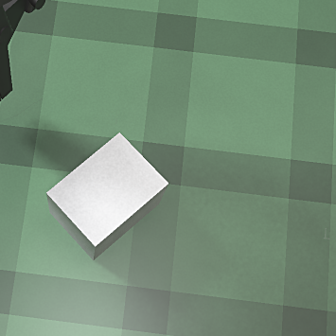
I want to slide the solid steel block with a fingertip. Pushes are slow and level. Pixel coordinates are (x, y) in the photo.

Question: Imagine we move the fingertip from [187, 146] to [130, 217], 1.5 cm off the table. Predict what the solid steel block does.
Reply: It slides, and turns clockwise by about 25° (seen from above).
